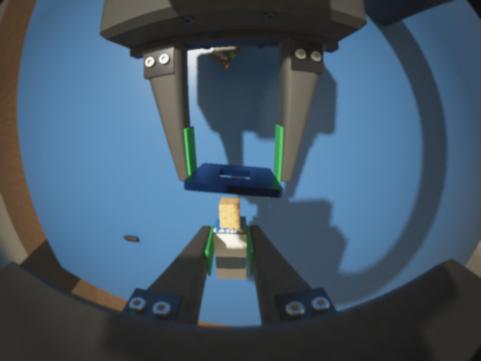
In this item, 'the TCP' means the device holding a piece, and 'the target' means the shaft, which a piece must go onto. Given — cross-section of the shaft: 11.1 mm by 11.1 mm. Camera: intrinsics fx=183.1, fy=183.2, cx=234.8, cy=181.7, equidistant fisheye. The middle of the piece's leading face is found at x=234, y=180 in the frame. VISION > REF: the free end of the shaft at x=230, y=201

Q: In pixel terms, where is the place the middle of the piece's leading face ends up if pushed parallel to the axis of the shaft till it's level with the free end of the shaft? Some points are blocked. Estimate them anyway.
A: x=234, y=197
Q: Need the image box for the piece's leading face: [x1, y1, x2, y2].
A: [182, 168, 282, 198]
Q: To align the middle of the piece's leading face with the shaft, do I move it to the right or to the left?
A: left
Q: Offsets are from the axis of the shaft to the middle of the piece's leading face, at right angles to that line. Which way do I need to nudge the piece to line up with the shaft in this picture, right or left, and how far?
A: Left, 2.8 mm
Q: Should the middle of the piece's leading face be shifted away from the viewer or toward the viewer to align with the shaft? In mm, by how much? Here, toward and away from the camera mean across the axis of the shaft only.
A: toward, 4.7 mm
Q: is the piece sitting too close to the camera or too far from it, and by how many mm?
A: too far from the camera, 4.7 mm
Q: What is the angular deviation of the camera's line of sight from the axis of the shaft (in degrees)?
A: 67°
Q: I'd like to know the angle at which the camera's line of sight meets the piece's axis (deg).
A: 74°
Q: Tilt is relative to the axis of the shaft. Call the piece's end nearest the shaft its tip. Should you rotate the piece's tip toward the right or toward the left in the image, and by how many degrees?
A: Toward the right, 5°
